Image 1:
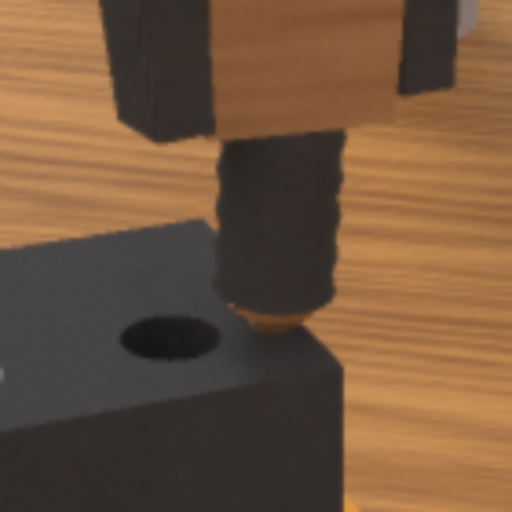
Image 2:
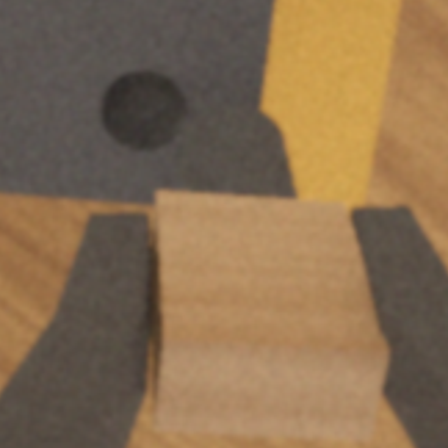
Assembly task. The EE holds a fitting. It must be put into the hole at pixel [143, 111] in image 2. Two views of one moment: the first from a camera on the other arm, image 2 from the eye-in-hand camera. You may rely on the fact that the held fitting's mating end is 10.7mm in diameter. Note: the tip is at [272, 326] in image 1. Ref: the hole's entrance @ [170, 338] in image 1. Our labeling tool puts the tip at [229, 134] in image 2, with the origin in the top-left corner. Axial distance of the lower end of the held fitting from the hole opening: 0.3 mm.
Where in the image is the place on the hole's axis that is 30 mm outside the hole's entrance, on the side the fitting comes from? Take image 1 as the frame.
[159, 93]
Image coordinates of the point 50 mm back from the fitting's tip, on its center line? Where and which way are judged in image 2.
[264, 353]
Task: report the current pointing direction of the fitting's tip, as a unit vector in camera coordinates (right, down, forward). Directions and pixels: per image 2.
[-0.05, -0.49, 0.87]
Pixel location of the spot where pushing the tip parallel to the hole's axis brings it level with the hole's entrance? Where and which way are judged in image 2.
[229, 133]
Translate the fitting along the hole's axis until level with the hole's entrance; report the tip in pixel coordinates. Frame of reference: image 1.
[272, 328]
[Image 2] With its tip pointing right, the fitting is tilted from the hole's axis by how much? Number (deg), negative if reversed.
-2
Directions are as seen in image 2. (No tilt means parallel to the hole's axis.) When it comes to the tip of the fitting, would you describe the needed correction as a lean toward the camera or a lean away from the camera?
Away
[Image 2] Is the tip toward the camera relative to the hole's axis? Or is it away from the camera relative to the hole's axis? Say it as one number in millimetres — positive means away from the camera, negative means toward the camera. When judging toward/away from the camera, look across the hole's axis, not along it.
3.6
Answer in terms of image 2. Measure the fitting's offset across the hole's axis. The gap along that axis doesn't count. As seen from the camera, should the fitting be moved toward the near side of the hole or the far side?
near
